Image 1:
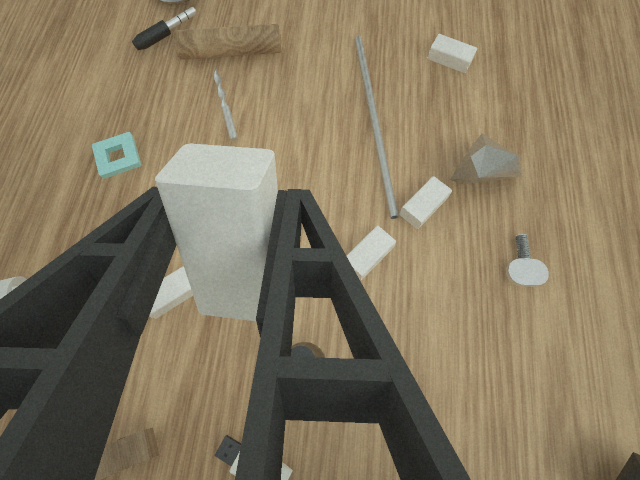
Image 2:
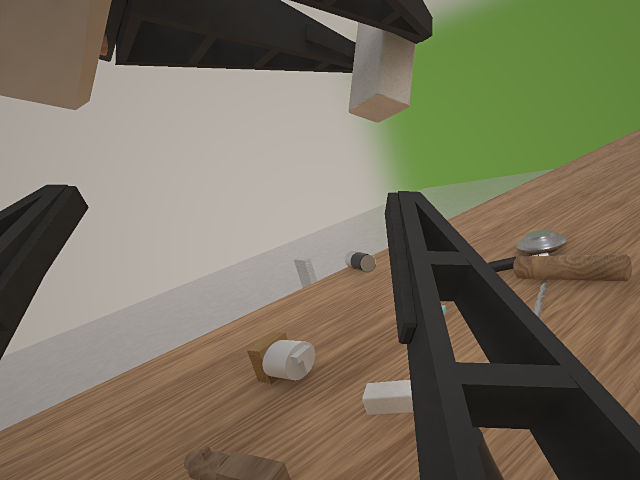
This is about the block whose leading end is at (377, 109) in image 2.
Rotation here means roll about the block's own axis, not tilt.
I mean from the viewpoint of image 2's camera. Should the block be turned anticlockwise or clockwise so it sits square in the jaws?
Clockwise
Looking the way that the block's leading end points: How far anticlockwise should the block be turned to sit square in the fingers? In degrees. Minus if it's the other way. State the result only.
6.5
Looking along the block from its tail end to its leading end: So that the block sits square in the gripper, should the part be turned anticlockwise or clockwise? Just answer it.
Anticlockwise
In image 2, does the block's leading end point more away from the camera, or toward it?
Toward
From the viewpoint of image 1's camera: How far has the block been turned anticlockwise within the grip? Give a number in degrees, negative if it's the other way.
-6.5
